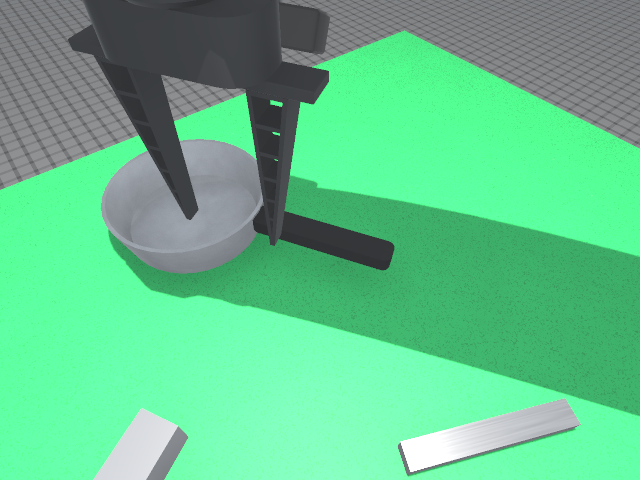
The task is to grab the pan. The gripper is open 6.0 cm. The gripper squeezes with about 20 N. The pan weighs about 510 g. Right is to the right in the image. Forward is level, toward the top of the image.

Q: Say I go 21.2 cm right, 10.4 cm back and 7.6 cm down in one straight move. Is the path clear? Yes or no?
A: Yes
